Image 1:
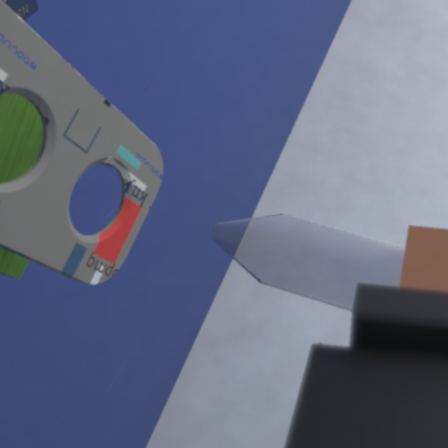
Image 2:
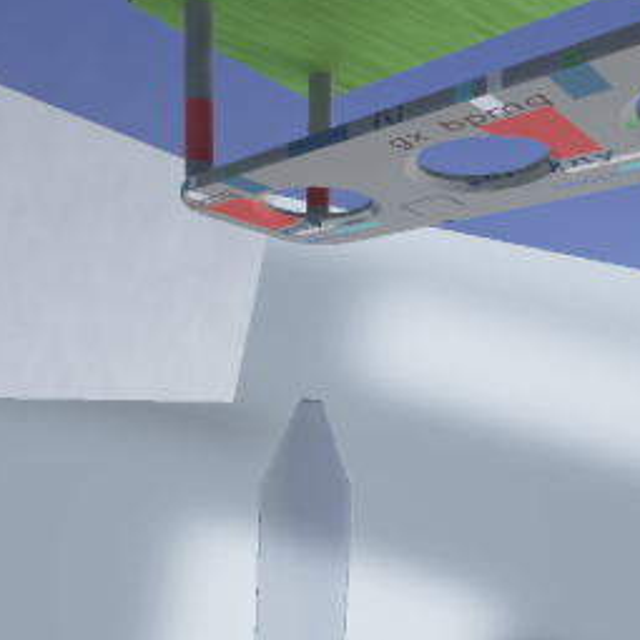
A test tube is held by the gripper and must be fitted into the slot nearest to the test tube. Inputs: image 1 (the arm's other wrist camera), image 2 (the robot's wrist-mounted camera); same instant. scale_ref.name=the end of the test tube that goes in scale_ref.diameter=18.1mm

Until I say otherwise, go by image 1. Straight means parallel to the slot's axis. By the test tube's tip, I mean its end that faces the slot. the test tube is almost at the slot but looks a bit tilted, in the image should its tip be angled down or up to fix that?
its tip should be angled down.

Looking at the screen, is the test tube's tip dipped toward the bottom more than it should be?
No
